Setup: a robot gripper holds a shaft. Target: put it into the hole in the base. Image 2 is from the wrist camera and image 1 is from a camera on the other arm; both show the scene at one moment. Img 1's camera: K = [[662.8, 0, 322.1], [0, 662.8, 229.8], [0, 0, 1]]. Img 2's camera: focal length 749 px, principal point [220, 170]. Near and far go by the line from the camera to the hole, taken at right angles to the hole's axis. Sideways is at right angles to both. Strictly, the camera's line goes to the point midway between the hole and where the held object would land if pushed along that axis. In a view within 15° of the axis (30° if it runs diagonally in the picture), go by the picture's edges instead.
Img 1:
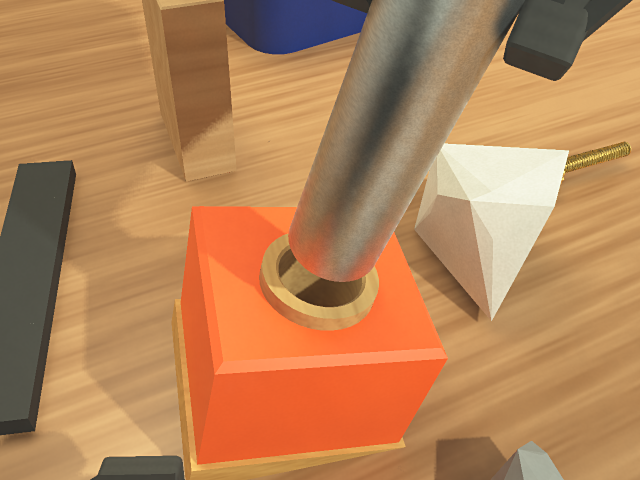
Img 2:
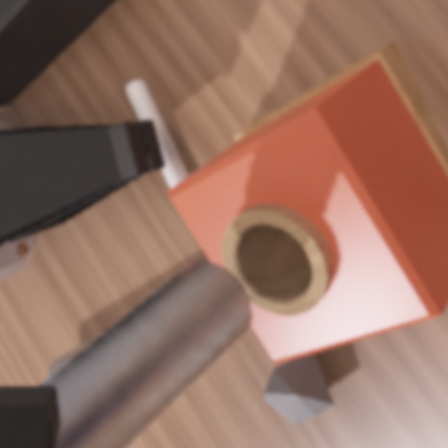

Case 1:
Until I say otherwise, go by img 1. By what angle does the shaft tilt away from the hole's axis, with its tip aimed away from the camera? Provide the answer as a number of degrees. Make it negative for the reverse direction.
9

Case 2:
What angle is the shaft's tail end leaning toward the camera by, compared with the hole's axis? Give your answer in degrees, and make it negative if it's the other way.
9

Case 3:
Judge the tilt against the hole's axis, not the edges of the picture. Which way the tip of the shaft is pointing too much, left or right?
It points too much to the left.

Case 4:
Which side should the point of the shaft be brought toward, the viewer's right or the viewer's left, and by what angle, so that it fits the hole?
The viewer's right, 4°

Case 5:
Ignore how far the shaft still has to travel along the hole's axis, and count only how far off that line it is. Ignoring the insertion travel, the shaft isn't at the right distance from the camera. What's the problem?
It's too close to the camera.
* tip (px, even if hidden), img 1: [331, 246]
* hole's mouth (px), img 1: [321, 271]
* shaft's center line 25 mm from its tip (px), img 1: [366, 170]
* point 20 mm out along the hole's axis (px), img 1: [341, 209]
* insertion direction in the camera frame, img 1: [-0.22, 0.72, 0.66]
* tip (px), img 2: [221, 293]
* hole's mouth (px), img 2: [272, 264]
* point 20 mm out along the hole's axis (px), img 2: [230, 308]
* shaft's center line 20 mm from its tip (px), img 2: [163, 344]
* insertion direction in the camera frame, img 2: [0.52, -0.38, 0.77]
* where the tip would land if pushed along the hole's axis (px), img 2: [251, 263]
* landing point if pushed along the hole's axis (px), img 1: [317, 289]
